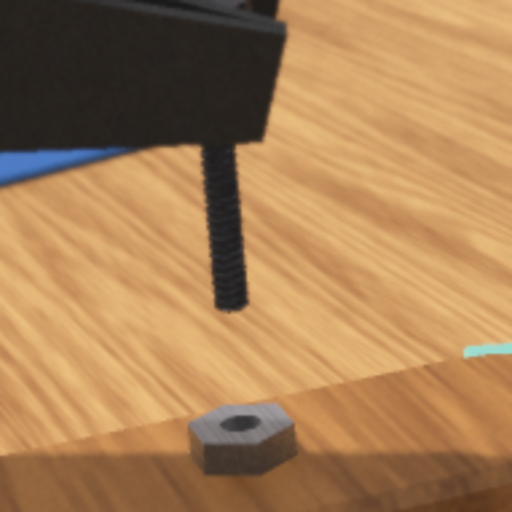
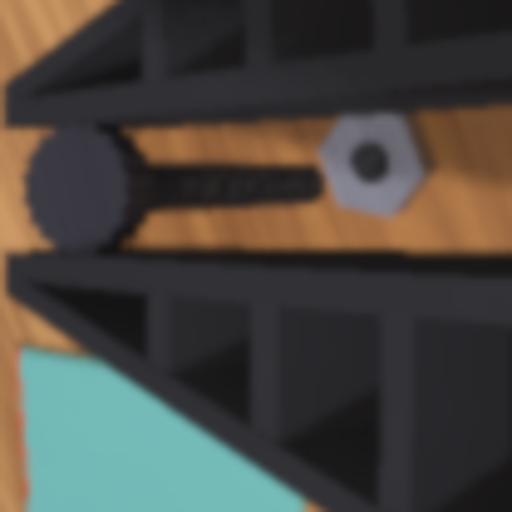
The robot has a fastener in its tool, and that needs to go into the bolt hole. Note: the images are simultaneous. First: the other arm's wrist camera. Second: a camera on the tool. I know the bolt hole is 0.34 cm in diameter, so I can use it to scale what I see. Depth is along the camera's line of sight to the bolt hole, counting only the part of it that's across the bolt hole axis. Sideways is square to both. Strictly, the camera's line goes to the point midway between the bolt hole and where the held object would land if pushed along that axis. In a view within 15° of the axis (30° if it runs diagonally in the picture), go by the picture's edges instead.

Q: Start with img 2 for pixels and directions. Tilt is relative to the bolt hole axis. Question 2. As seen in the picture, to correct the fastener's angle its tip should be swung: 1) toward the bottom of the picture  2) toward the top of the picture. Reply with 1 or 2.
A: 2
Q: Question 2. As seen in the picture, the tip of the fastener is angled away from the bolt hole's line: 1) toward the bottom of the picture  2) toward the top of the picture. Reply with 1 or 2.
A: 1
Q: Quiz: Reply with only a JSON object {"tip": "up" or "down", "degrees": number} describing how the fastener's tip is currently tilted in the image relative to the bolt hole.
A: {"tip": "down", "degrees": 9}
